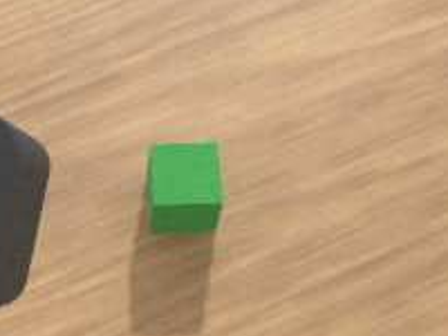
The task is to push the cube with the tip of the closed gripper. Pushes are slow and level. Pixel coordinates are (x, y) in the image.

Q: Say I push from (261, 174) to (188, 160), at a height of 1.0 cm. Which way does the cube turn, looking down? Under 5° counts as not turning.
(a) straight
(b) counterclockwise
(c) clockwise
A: b
